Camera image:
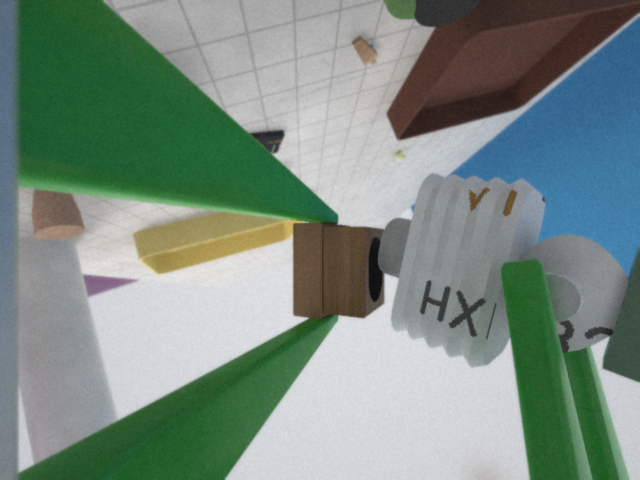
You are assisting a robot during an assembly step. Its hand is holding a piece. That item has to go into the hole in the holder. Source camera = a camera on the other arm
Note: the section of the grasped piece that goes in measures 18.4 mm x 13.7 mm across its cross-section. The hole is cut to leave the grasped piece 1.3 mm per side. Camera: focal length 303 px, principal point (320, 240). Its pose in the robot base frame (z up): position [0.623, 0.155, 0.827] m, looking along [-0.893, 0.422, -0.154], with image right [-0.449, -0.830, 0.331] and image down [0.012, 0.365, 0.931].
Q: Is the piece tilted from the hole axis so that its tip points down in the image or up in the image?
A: up
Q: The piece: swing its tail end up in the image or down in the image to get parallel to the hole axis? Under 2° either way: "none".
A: up
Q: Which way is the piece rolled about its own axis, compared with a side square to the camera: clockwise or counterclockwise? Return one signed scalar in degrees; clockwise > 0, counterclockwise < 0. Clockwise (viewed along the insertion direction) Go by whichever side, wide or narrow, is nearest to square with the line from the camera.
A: -6
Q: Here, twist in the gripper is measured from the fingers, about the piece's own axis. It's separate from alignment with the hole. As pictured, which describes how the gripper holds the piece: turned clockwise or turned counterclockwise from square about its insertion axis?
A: It's held turned clockwise from square.
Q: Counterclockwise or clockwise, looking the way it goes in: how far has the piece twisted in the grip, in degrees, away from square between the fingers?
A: clockwise, 6 degrees
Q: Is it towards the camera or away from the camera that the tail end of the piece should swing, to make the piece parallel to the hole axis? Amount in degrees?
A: away, 17°
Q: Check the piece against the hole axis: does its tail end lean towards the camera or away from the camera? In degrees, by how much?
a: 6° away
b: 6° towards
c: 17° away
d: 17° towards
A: d
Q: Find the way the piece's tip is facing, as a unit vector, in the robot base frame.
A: [-0.30, 0.79, -0.53]
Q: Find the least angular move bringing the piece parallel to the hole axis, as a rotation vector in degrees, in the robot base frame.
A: [12, -6, -16]
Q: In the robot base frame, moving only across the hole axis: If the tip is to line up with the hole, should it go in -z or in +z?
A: +z
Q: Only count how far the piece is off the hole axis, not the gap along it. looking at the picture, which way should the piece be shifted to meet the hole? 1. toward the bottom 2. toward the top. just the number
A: 1
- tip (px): (391, 245)
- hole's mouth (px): (376, 269)
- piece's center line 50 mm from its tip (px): (599, 300)
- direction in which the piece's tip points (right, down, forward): [-0.70, -0.21, 0.68]
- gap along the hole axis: 4.8 mm
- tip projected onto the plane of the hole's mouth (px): (376, 245)
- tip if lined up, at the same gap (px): (390, 269)
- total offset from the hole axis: 7.8 mm
